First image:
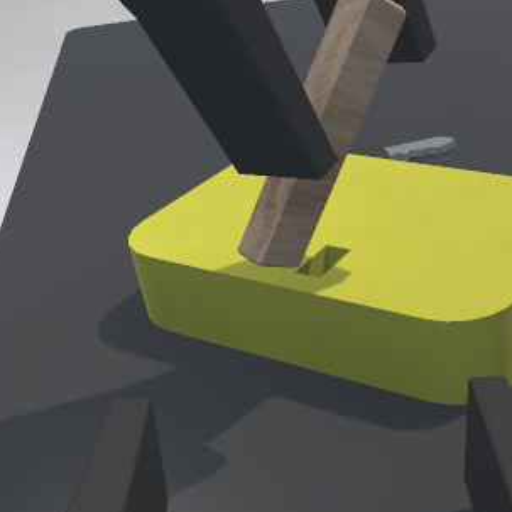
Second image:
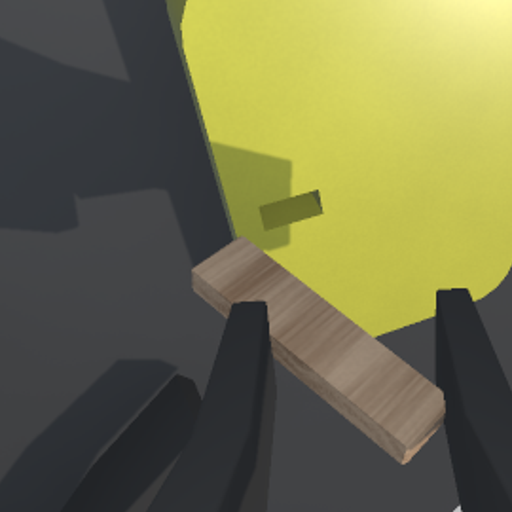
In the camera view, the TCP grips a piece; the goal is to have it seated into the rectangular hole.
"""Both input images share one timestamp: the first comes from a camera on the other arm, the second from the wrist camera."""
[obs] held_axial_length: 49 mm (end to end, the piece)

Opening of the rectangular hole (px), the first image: (323, 260)
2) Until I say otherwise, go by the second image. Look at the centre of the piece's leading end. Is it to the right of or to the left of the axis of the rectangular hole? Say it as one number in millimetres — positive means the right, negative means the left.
-16.0
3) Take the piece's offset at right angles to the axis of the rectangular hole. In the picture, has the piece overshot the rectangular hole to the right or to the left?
It has overshot to the left.
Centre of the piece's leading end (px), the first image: (268, 261)
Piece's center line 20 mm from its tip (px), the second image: (297, 327)
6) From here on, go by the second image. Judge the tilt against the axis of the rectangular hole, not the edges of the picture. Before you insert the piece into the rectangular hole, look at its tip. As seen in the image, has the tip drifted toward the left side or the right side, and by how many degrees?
The left side, 26 degrees
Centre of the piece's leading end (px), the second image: (215, 260)
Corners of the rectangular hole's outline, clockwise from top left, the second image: (258, 206), (318, 189), (323, 213), (264, 231)
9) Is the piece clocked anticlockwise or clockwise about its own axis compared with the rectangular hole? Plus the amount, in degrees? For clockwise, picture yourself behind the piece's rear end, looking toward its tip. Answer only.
6° clockwise
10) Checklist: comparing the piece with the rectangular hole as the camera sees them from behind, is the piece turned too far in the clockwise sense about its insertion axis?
Yes
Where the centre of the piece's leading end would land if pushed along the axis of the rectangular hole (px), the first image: (275, 301)
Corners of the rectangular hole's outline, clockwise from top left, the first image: (294, 272), (326, 244), (351, 249), (319, 277)
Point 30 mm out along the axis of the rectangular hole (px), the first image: (302, 112)
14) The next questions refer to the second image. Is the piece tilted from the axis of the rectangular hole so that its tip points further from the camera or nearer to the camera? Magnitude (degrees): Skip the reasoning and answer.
22° nearer
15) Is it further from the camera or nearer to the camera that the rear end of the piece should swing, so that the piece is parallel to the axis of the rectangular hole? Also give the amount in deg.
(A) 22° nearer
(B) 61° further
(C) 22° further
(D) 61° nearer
A
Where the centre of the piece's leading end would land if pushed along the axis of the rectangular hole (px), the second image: (207, 234)
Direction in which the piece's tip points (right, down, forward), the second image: [-0.78, -0.55, 0.32]
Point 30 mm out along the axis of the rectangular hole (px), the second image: (340, 308)
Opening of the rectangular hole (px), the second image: (291, 210)
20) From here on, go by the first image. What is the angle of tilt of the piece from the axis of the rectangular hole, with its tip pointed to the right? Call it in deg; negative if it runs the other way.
-31
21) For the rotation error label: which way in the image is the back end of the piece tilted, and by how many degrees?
Right, 31°
